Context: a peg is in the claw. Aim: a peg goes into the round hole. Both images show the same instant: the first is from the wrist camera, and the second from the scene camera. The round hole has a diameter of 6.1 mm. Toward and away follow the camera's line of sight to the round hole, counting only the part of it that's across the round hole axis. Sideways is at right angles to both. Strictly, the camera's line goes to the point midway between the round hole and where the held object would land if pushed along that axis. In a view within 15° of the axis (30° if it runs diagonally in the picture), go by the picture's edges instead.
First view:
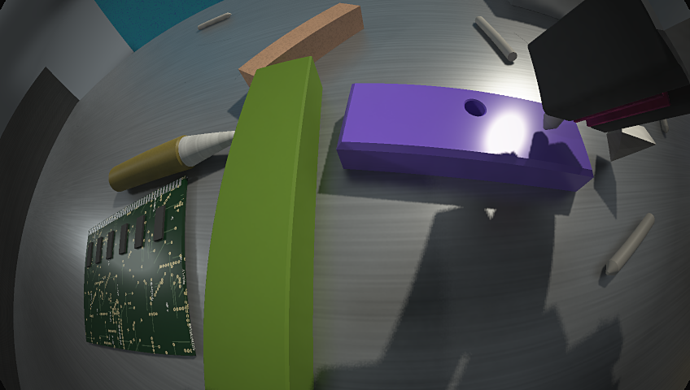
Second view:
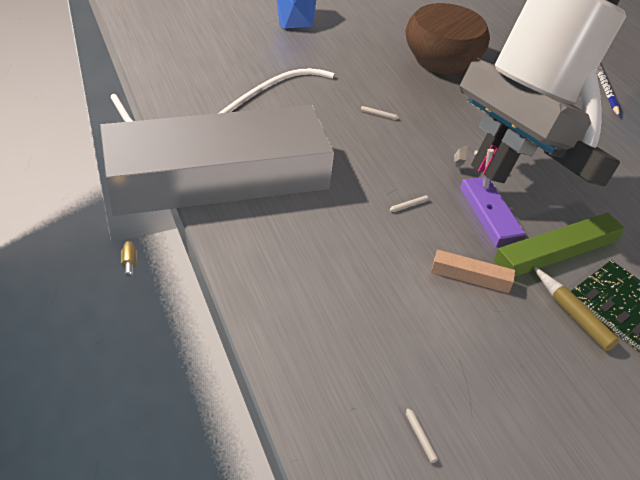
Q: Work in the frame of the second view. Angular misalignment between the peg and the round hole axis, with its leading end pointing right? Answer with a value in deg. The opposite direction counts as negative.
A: 9.3
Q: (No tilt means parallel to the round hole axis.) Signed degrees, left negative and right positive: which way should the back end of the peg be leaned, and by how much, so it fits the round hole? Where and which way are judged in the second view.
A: +9.3°
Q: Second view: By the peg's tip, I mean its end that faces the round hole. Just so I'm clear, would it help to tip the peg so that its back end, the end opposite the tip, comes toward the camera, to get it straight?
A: Yes
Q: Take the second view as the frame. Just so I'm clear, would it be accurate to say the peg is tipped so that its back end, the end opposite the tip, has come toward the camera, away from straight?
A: No
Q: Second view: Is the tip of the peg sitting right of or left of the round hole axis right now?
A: left
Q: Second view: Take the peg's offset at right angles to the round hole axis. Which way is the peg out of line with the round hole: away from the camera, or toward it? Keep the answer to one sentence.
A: It is out of line away from the camera.
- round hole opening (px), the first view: [475, 107]
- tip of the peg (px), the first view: [544, 128]
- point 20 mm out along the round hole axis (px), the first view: [492, 46]
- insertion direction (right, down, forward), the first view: [0.18, 0.41, 0.90]
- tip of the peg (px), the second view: [485, 188]
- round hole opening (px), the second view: [490, 206]
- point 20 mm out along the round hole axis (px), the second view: [496, 189]
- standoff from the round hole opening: 1.2 mm
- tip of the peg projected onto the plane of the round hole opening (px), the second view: [485, 189]
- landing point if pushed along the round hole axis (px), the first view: [542, 130]
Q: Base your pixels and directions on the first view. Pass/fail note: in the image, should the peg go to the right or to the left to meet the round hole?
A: To the left
